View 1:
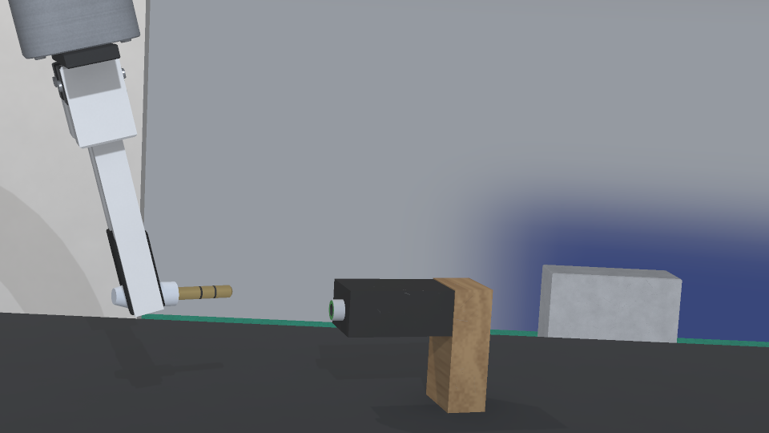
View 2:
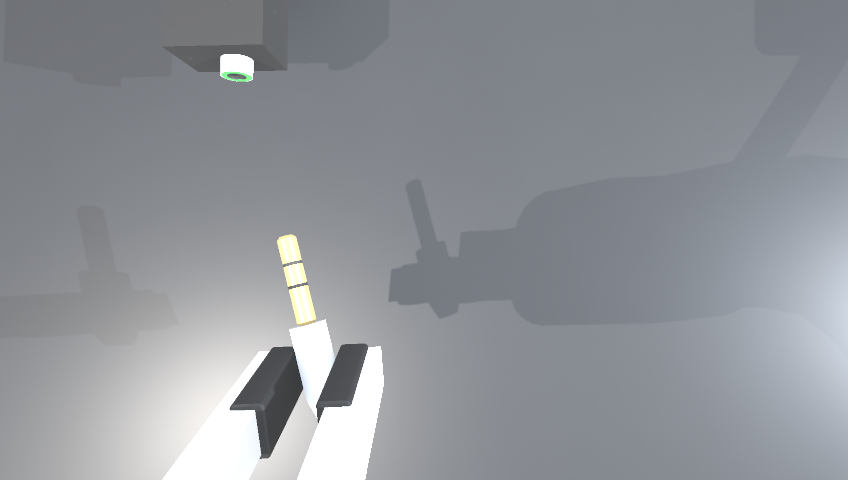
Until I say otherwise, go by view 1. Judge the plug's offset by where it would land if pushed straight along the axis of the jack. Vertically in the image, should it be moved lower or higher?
Lower

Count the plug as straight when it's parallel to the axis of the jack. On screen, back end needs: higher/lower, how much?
Higher, 2°

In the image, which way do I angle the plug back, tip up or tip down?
Tip down

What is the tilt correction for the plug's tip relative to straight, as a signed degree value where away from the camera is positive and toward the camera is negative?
-15°

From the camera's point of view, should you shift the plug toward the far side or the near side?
The far side
